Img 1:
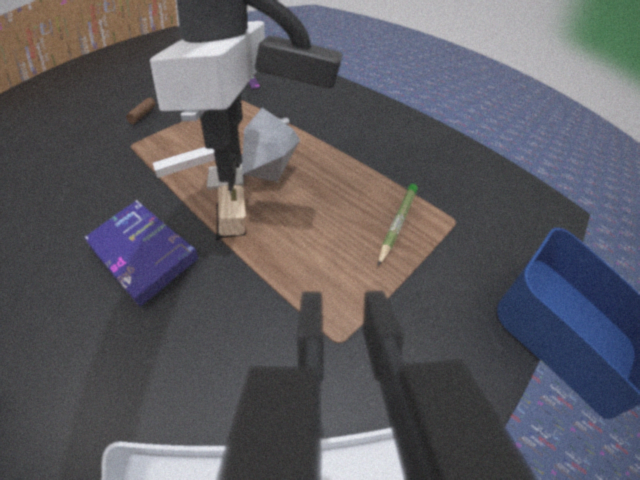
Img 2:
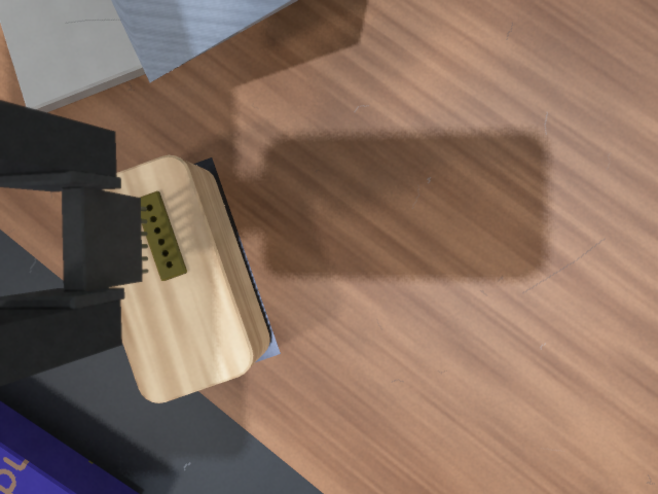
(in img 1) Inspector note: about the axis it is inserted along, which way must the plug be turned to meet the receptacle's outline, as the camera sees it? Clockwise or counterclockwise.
counterclockwise
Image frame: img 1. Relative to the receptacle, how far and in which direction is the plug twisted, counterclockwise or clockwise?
It's twisted 18° clockwise.
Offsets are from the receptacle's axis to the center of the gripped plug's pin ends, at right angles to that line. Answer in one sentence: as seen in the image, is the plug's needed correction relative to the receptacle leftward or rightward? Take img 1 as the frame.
Its needed correction is rightward.
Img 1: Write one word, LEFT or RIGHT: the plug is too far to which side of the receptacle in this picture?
LEFT
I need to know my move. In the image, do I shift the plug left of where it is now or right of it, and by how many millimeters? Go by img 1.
Right of it, 2.0 mm
